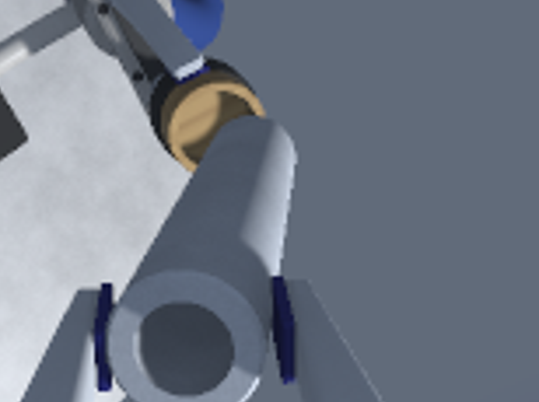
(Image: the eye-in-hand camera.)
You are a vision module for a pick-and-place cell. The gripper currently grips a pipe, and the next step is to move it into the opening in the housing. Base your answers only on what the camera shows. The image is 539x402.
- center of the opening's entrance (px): (217, 130)
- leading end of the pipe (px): (252, 157)
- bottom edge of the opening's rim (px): (217, 168)
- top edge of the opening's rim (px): (218, 91)
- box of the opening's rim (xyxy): [177, 91, 257, 168]
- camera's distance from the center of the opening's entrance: 30.4 cm
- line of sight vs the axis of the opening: 25°
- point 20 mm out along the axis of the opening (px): (235, 152)
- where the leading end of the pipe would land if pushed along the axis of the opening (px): (225, 125)
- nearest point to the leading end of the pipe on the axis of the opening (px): (243, 163)
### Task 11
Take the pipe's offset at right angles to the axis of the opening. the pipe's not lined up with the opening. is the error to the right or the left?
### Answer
to the right
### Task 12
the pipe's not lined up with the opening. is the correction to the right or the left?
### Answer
to the left
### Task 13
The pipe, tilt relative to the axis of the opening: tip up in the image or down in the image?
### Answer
down
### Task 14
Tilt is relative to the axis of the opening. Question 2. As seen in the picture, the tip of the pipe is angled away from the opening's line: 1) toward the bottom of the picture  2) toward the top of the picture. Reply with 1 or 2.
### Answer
1
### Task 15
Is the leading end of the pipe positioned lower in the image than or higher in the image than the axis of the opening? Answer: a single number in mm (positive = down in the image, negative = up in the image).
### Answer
-1.5
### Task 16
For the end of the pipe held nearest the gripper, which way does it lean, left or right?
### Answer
left
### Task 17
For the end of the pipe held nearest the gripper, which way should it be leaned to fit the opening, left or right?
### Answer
right
